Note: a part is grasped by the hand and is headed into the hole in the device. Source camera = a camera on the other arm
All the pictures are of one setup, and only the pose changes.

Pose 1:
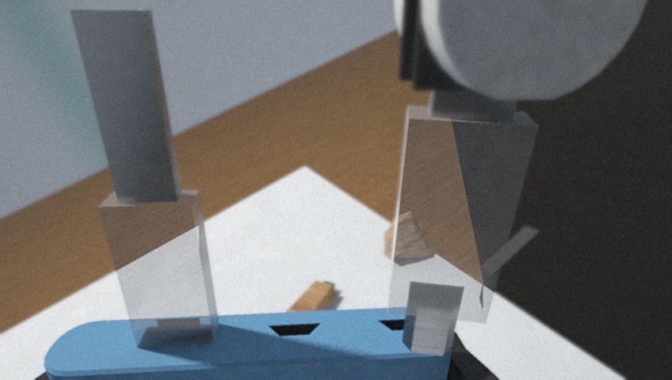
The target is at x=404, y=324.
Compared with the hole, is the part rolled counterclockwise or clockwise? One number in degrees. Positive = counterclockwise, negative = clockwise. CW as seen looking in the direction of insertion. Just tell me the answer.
-12

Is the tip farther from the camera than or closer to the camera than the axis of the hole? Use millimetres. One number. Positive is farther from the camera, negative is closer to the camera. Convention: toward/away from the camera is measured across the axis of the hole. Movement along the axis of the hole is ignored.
-11.5

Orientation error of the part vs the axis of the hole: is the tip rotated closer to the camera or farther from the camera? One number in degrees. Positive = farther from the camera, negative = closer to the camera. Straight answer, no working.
2

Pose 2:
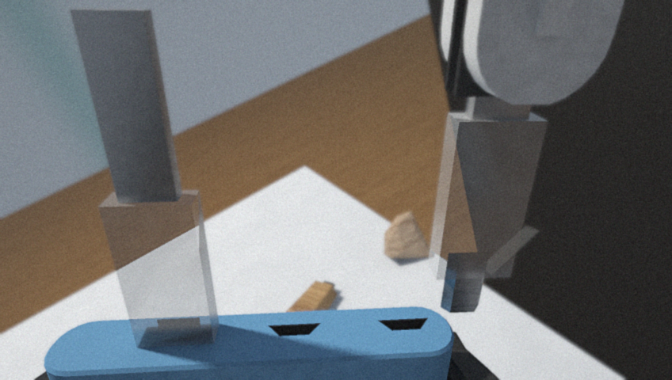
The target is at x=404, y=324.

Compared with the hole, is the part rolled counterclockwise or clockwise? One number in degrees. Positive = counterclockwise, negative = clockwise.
0

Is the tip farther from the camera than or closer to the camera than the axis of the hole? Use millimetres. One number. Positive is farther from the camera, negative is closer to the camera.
3.9

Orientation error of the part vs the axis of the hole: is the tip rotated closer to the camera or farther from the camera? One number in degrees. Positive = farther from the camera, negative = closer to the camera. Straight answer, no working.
0

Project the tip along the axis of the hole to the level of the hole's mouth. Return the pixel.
x=458, y=321

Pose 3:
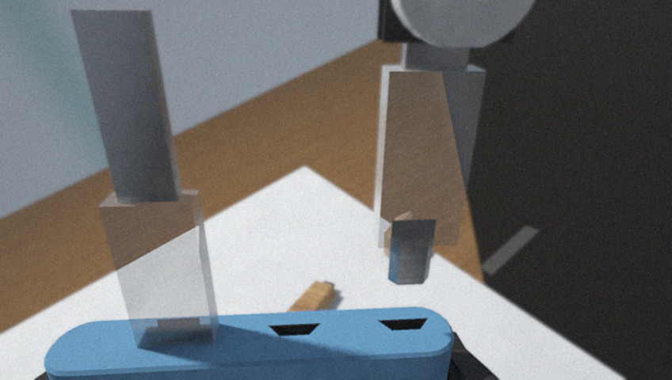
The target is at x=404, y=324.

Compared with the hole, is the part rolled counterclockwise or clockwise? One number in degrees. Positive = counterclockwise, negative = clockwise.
0

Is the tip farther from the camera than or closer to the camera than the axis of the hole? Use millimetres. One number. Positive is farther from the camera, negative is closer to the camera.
0.0

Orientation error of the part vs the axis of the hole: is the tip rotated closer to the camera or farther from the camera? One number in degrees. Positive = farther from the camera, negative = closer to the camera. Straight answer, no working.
0

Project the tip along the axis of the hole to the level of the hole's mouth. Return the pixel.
x=404, y=324

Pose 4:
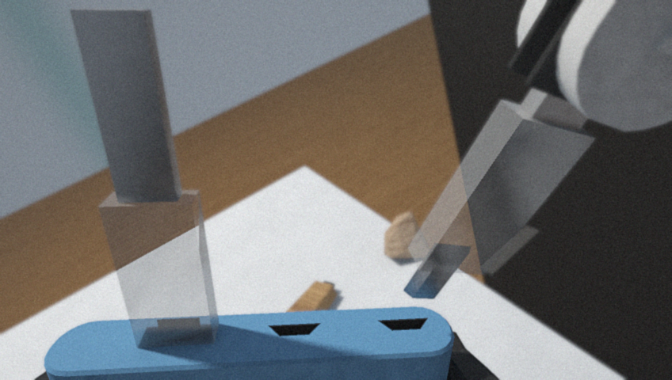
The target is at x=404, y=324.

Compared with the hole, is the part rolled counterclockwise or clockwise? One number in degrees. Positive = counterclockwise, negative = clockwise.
11

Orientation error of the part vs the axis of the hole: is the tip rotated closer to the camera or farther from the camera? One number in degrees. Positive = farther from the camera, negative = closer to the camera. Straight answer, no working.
4

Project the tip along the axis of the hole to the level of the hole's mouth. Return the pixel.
x=417, y=324

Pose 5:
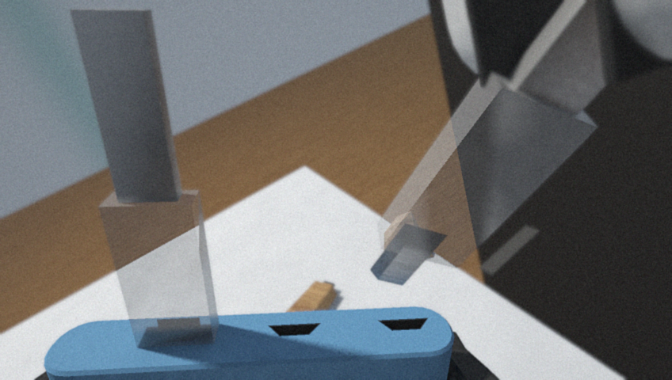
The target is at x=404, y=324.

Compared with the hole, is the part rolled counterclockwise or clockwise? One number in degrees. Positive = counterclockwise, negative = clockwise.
0

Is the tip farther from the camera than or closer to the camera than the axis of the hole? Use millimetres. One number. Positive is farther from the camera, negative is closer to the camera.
-3.6

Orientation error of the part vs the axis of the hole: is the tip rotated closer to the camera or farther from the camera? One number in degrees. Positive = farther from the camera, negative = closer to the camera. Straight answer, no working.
11

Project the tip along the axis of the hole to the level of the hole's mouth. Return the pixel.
x=384, y=336

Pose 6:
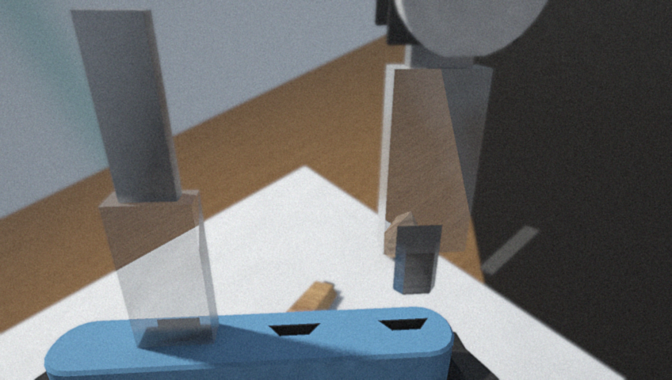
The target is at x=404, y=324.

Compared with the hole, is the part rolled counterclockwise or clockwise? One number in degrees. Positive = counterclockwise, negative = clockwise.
1

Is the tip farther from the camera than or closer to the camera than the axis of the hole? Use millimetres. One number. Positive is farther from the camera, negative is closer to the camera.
-2.7

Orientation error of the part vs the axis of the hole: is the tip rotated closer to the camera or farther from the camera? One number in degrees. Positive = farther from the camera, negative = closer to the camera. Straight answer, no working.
-3

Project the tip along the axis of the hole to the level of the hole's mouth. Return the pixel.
x=409, y=336

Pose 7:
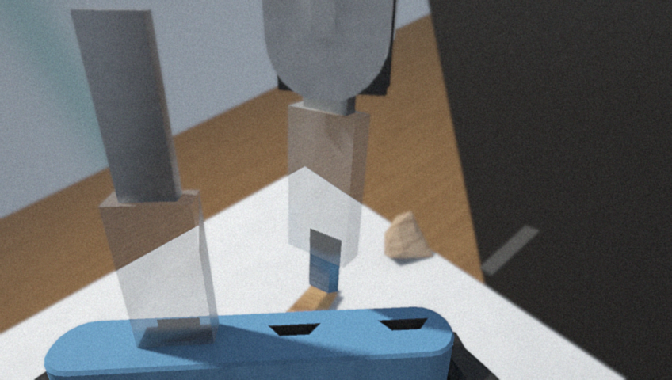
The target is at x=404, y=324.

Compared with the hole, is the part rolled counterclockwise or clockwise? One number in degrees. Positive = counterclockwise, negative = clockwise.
-37

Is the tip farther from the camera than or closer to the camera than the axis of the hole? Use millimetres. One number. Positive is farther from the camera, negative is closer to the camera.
6.7

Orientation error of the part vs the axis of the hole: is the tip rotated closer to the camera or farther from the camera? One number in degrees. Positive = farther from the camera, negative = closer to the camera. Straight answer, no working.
0

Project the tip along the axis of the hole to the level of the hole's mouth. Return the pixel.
x=320, y=293
